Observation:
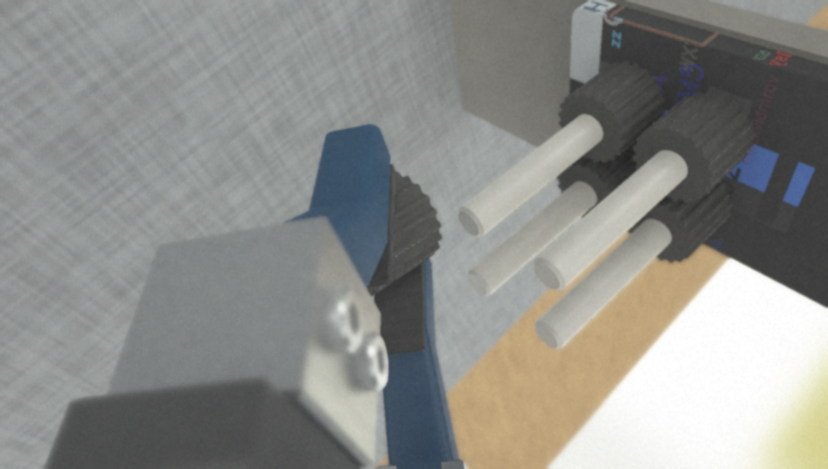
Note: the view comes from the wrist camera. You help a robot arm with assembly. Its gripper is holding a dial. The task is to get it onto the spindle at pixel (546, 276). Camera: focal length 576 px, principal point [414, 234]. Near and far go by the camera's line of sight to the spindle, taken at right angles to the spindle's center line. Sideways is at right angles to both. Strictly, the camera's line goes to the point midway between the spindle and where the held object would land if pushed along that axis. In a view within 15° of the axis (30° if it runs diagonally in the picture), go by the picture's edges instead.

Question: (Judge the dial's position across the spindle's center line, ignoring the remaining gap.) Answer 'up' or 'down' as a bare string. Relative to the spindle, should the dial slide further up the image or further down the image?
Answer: down
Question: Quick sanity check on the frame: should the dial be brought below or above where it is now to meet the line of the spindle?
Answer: Below
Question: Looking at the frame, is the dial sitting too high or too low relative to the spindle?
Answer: Too high
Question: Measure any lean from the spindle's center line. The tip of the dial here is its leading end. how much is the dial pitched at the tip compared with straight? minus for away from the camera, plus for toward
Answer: -12°
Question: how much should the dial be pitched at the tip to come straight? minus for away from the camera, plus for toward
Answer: +12°
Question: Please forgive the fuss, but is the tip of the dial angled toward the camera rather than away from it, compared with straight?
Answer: No
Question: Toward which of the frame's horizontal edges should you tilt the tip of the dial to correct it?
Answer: Toward the top edge
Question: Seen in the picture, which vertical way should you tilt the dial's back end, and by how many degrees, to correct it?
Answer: Down, 3°
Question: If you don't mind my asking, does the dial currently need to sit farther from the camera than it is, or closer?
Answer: closer
